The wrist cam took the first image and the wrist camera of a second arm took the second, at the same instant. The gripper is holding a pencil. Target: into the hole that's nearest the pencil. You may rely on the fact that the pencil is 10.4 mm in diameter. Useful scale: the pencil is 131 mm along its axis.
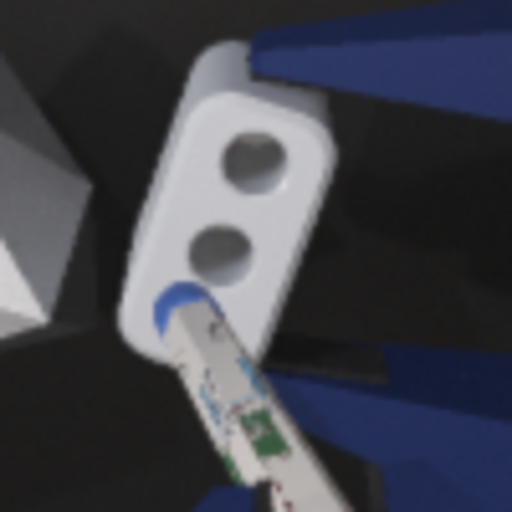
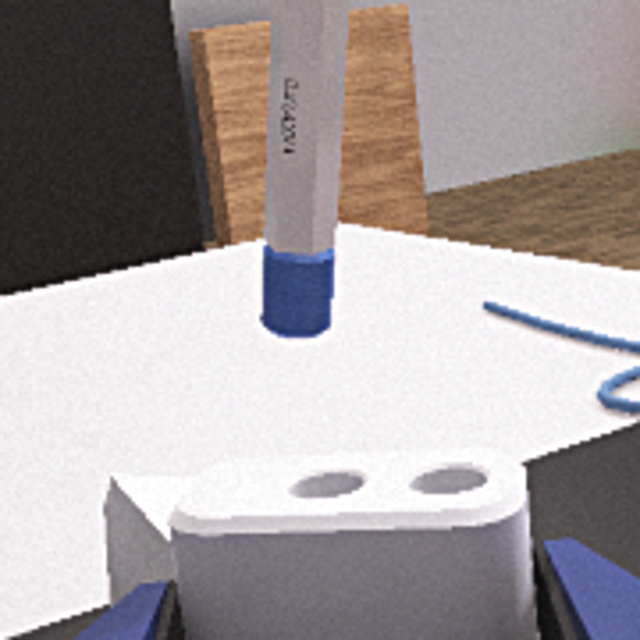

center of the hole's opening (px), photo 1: [221, 257]
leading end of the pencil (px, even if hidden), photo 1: [184, 310]
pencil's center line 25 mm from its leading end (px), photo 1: [207, 350]
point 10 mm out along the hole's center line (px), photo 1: [221, 278]
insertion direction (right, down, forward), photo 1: [0.00, -0.26, 0.97]
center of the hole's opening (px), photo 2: [326, 482]
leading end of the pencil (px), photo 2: [295, 328]
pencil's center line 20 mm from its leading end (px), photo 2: [301, 196]
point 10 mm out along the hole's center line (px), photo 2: [318, 417]
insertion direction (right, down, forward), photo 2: [0.11, 0.96, 0.26]
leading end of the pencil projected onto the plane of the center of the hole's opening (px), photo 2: [313, 470]
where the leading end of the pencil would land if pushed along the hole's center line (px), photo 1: [188, 263]
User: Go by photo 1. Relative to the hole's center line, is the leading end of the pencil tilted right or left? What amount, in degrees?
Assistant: 9° left
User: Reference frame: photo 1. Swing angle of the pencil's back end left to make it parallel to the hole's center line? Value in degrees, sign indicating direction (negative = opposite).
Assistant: 9
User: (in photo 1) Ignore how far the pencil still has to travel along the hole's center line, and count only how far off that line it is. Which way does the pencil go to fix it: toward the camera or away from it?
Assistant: Toward the camera, 1.5 mm.
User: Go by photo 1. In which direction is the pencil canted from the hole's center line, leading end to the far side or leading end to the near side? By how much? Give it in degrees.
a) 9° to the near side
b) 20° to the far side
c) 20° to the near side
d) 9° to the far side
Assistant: d
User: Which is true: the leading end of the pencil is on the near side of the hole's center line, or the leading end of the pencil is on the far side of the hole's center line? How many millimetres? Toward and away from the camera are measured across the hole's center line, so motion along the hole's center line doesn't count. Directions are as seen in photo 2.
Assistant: 5.6 mm to the far side
